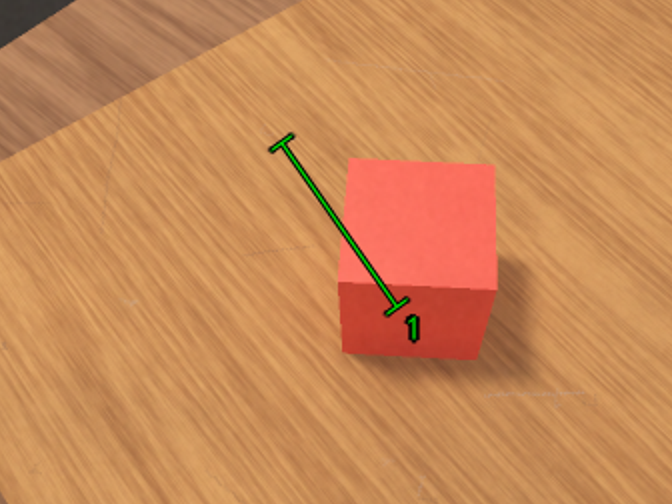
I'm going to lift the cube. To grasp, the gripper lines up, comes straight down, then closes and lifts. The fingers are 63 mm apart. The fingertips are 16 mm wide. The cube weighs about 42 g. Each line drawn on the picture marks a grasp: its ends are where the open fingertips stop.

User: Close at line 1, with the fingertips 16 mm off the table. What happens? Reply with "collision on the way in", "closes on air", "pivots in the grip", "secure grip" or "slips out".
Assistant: collision on the way in
